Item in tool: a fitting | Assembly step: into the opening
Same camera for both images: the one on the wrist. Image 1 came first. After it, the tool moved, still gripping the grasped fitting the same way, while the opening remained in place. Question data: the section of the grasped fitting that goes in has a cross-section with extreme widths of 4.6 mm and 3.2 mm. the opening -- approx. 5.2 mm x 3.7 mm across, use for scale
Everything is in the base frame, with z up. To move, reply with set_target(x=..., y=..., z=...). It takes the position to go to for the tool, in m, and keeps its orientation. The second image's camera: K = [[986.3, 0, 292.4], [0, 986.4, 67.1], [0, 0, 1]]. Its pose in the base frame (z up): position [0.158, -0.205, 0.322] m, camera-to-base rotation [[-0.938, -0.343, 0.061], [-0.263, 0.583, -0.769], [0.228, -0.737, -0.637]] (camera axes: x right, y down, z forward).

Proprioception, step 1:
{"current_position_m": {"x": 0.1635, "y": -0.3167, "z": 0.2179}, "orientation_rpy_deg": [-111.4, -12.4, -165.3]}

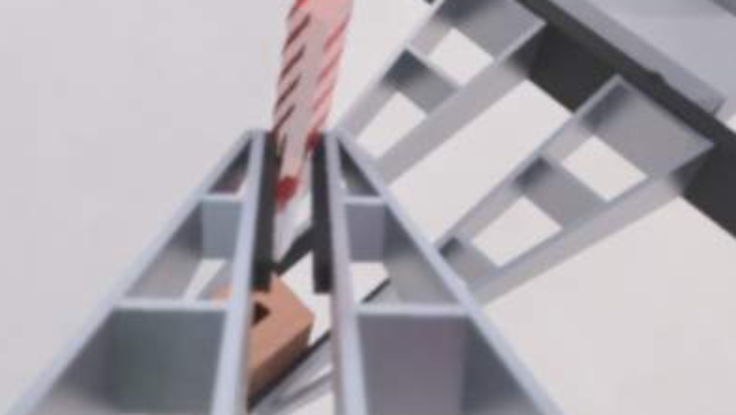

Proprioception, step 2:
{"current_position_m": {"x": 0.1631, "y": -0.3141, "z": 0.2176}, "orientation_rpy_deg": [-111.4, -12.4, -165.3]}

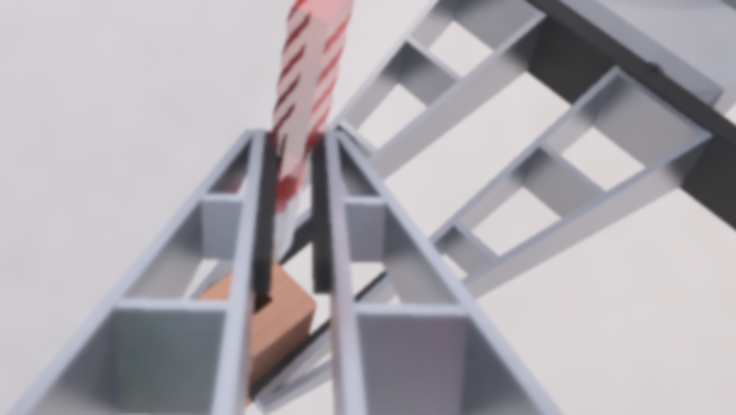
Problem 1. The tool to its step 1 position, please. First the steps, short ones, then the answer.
Now at {"x": 0.1631, "y": -0.3141, "z": 0.2176}
Move by {"x": 0.0004, "y": -0.0026, "z": 0.0003}
x: 0.1631 + 0.0004 = 0.1635
y: -0.3141 - 0.0026 = -0.3167
z: 0.2176 + 0.0003 = 0.2179
So: set_target(x=0.1635, y=-0.3167, z=0.2179)
